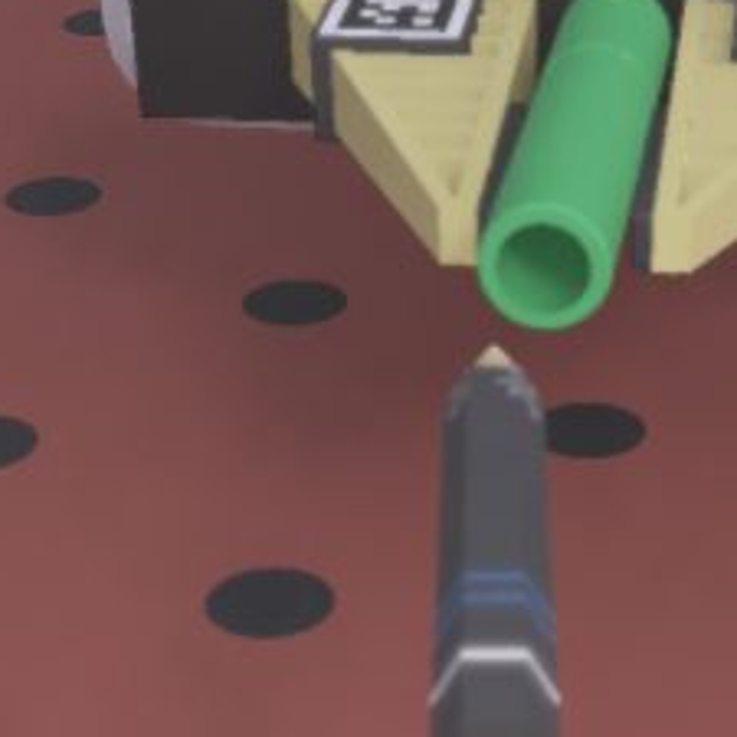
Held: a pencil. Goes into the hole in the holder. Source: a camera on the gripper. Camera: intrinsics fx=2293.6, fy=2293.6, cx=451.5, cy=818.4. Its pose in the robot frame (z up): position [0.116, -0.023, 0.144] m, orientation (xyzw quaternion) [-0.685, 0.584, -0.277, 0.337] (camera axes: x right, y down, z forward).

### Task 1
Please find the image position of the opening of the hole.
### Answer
[543, 269]
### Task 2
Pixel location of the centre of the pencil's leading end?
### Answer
[493, 350]
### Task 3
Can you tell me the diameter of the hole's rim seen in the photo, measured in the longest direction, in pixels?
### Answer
97
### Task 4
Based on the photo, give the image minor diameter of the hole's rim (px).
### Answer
89
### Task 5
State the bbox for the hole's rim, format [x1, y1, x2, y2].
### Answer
[495, 223, 591, 313]
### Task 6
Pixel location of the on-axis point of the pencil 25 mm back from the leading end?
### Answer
[493, 479]
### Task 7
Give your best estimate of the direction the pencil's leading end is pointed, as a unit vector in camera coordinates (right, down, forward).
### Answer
[0.01, -0.56, 0.83]
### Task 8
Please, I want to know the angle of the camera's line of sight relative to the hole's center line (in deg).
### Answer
26
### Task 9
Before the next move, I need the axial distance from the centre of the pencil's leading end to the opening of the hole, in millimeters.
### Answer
16.8
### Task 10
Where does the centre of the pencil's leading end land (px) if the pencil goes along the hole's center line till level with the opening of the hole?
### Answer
[521, 265]
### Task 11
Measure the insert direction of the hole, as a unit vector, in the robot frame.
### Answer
[1.00, 0.00, 0.00]
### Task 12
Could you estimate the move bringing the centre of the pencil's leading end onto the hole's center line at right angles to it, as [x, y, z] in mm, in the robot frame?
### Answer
[0.0, -2.0, -0.3]
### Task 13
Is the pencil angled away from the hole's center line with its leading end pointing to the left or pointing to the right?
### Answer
left
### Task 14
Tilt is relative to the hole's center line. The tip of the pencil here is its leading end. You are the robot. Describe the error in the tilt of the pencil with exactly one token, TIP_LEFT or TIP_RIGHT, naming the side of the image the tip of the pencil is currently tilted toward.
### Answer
TIP_LEFT
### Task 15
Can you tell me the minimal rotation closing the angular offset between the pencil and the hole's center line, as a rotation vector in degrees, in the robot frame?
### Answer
[0, -5, -9]
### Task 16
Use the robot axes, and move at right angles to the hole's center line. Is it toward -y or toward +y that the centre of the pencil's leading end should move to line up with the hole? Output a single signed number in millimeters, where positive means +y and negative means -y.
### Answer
-2.0
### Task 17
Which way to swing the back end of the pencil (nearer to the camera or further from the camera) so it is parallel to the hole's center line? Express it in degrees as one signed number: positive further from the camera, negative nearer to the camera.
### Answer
7
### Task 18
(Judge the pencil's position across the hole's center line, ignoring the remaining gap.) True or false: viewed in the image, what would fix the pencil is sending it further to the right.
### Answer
True
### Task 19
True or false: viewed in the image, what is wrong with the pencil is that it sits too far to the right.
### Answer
False
